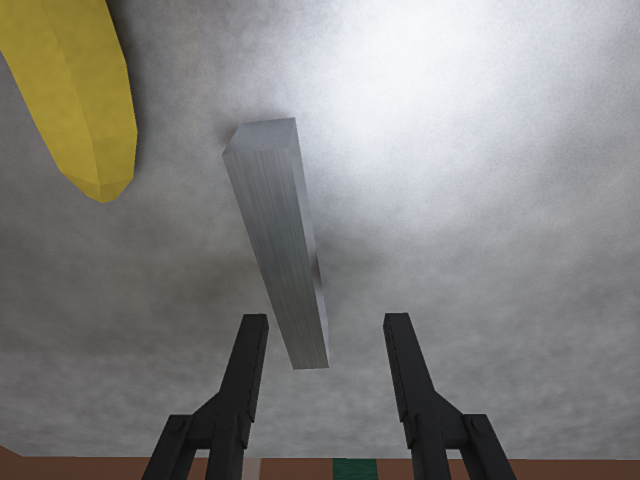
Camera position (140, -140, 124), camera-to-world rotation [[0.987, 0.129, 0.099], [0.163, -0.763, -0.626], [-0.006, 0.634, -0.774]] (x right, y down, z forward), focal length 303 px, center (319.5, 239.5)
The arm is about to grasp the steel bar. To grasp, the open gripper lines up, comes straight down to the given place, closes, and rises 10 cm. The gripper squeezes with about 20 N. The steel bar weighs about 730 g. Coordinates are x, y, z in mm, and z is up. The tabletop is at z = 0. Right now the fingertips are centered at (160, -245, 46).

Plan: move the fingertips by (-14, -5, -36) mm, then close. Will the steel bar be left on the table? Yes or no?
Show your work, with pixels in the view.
Open fingertips: (249, 266) and (343, 265)
Their height above the table: 10 mm
Way in: clear.
The fingers overlap it by 20 mm from their tips.
Width at the pads: 22 mm
Once gripped, the pads press on it about 5° from head-on.
Weight: about 730 g
Center of mass: (294, 270), 1 mm horizontally from the middle of where it's gripped
The pads can hold that.
Answer: No
